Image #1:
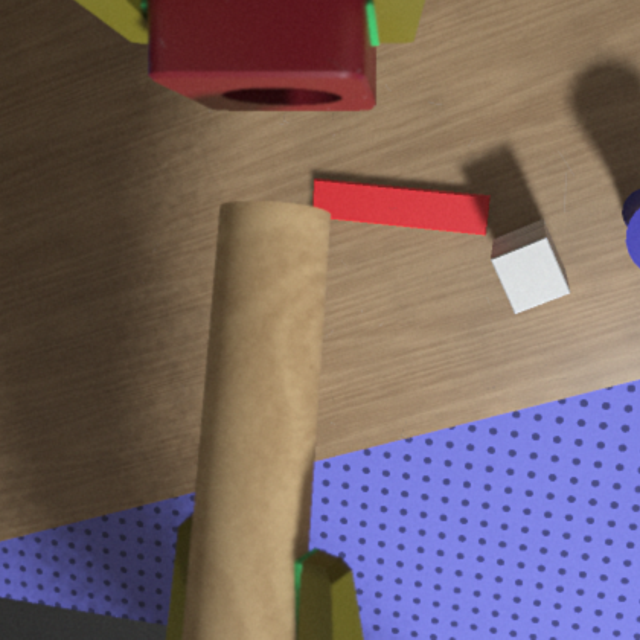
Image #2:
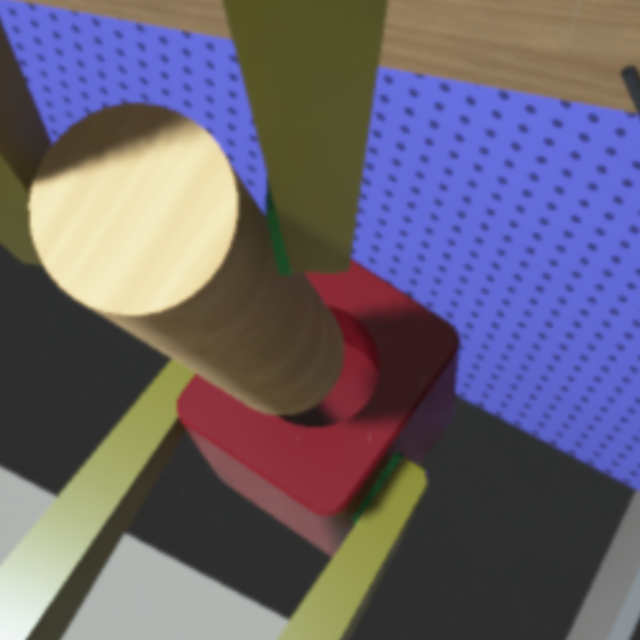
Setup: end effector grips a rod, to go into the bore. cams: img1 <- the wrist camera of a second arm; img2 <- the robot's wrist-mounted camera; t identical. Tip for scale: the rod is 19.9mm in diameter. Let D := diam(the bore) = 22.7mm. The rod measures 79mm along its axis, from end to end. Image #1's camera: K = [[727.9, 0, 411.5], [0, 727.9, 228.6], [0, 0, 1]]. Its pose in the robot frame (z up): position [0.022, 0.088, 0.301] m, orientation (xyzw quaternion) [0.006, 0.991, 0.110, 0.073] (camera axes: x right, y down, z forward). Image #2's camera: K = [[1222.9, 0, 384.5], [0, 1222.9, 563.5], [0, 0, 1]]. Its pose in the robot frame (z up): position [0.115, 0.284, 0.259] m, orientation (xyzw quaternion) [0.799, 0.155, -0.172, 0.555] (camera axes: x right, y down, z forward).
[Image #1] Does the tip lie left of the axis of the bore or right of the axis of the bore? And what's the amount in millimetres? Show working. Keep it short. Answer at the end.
Tip at (275, 211), bore at (282, 97)
Gap along the axis ≈ 21.6 mm
Pushed straight in, it lands at (275, 91)
Its miss has a component of 7.5 px left
Scale that way ≈ 5.47 px/mm
Offset = 7.5 / 5.47 = 1.4 mm
Answer: left, 1.4 mm
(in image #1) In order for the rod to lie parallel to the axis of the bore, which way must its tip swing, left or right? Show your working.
Tip at (275, 211)
50 mm back along its center line: (254, 497)
If it were straight, that would be at (277, 482)
The difference has a component of 22.2 px left
At about 5.73 px/mm, that's 22.2 / 5.73 = 3.9 mm
Its back end leans asin(3.9 / 50) = 4° that way, so its tip points right
Answer: left
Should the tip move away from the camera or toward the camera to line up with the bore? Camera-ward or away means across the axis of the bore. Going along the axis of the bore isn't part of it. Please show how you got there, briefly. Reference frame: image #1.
Image #1: tip at (275, 211), bore at (282, 97)
Image #2: tip at (282, 352), bore at (315, 365)
Let g be the gap along the axis, d the offset away from image #1's camera, and s the offset to the right in image #1
s ≈ -1.4 mm
In image #1 it looks 20.5 mm out along the axis: 0.99 g + 0.15 d = 20.5
In image #2 it looks -4.6 mm across the axis (right is positive): 0.86 d - 0.5 s = -4.6
Solving: g = 21.6 mm, d = -6.2 mm
Answer: away
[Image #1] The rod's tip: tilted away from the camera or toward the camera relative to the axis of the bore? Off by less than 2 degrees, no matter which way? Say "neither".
away
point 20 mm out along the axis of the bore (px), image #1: (283, 202)
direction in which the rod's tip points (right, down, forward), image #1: [0.05, -0.99, 0.15]
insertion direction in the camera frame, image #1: [0.00, -1.00, -0.03]
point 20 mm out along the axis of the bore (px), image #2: (305, 324)
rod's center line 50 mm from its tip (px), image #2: (207, 280)
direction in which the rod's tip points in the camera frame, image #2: [0.09, 0.00, 1.00]
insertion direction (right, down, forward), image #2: [0.03, 0.17, 0.98]
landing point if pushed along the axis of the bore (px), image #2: (296, 394)
